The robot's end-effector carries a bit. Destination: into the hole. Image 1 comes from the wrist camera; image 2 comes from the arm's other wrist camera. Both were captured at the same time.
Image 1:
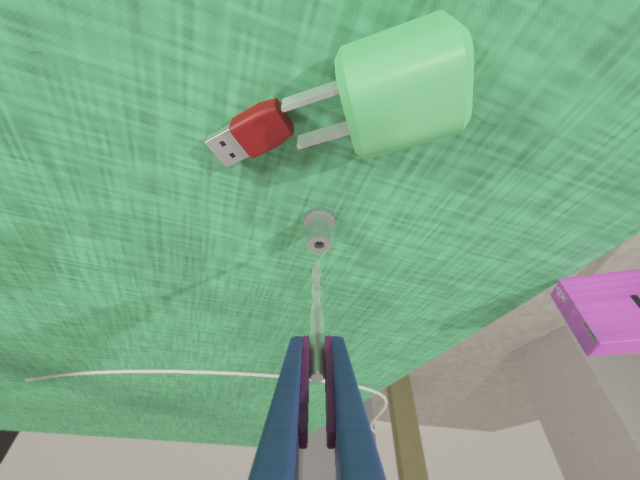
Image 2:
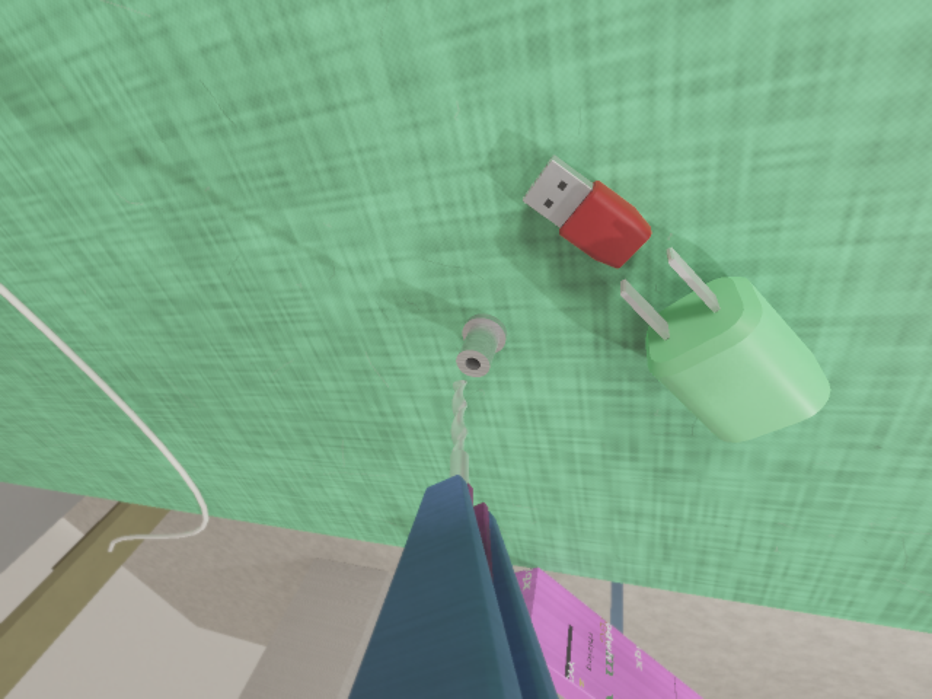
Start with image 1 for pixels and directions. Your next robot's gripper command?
Tilt the bit's back end 18° further from the camera, pivoting on its leading end. Move the bit 0.8 mm to the right and 1.1 mm nearer to the camera. Then push it straight in.
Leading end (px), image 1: (317, 263)
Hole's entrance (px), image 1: (319, 245)
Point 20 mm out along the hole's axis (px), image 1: (318, 284)
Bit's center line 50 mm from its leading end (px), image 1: (317, 369)
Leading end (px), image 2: (459, 383)
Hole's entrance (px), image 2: (472, 363)
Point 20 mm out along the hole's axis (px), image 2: (453, 411)
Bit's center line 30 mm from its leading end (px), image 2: (459, 459)
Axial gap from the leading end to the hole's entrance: 9.3 mm
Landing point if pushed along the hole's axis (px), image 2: (468, 362)
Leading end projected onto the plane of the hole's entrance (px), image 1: (317, 246)
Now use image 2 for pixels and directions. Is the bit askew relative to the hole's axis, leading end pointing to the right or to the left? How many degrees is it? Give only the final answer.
Left, 13°
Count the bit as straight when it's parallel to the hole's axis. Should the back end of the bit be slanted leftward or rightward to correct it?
It should be slanted leftward.
